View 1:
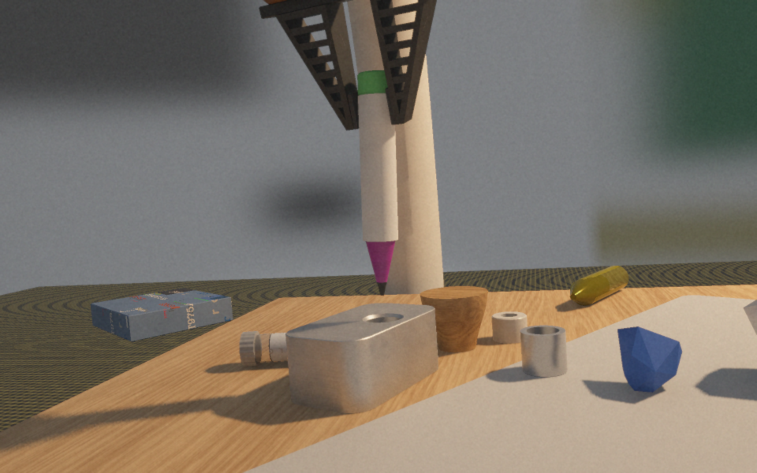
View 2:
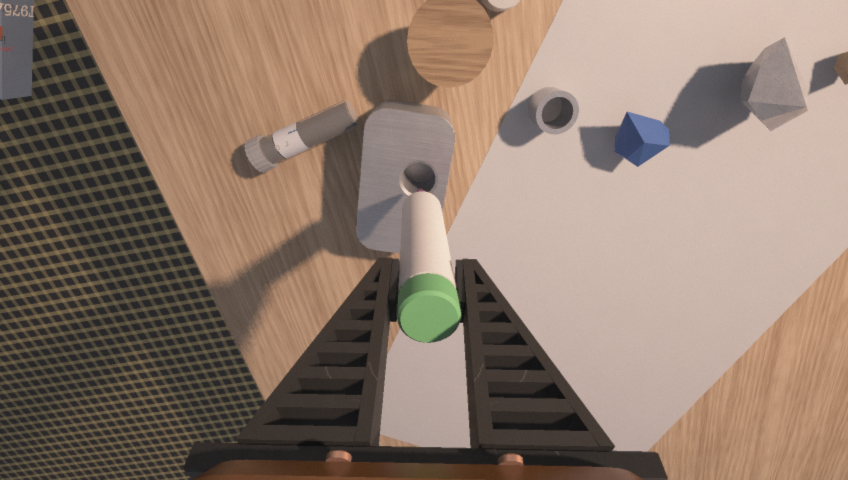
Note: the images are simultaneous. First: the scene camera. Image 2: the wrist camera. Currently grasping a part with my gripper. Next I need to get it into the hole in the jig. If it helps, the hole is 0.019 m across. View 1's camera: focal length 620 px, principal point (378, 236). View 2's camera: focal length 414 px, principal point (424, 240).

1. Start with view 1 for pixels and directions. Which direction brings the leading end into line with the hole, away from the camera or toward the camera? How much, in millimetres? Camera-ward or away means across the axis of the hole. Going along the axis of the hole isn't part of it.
2.0 mm away
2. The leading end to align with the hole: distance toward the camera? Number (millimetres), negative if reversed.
-2.0
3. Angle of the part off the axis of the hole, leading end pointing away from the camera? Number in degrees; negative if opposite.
1.1
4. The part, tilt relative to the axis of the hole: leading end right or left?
Left
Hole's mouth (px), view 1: (383, 317)
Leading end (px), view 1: (382, 295)
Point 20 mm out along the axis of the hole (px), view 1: (380, 280)
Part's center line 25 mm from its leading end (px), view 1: (380, 248)
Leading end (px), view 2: (420, 189)
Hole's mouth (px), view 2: (418, 179)
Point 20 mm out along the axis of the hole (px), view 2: (417, 191)
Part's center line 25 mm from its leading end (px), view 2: (421, 206)
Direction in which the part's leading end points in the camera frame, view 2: [-0.03, -0.43, 0.90]
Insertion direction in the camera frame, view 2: [0.01, -0.43, 0.90]
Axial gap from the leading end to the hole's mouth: 12.4 mm
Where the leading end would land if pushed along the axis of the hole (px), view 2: (420, 182)
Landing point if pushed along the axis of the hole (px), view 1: (383, 318)
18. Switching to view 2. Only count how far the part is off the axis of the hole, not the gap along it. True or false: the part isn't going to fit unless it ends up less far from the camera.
True
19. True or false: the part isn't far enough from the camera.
False
